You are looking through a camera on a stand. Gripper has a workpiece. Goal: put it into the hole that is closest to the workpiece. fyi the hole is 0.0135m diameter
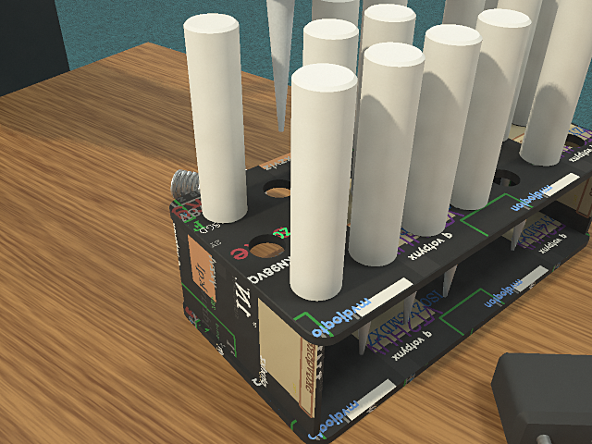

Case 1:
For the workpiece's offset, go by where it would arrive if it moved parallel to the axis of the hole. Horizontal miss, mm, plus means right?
0.9 mm
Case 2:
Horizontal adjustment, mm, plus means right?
-0.9 mm
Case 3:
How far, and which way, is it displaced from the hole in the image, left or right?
0.9 mm right
